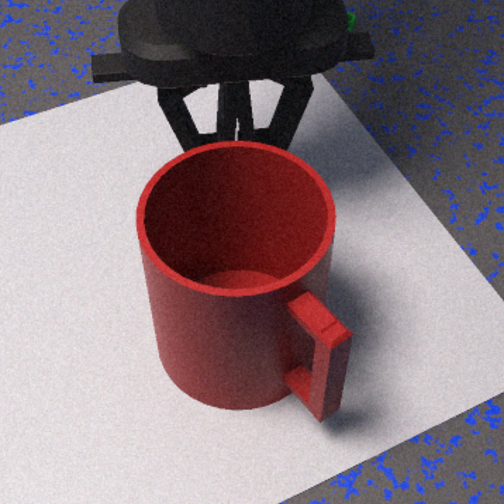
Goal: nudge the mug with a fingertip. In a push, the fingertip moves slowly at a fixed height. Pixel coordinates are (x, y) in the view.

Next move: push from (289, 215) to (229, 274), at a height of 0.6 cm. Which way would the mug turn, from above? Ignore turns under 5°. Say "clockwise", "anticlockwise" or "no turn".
anticlockwise
